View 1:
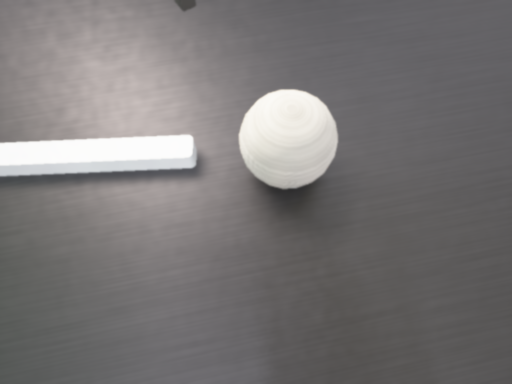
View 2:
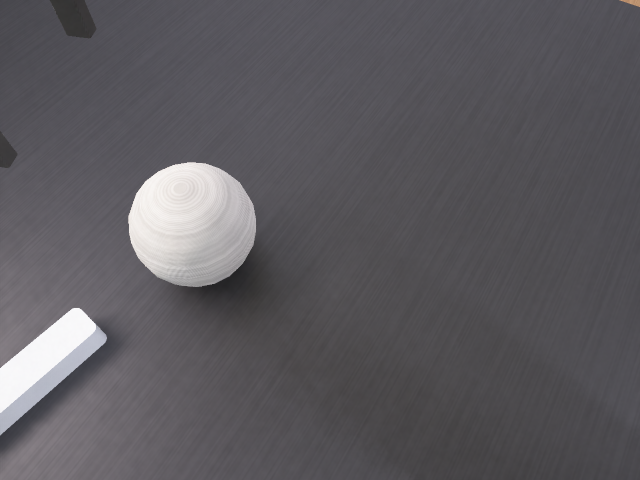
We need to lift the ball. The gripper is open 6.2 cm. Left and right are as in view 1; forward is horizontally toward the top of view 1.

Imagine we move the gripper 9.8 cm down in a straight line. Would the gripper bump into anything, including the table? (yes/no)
no
